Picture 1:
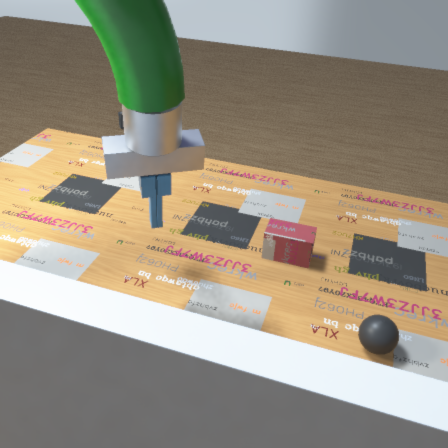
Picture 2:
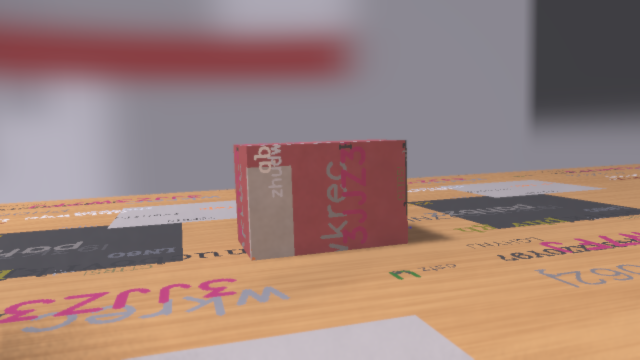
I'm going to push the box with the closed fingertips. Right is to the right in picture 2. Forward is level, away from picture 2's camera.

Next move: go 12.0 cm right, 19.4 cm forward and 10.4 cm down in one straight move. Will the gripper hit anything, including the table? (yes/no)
yes
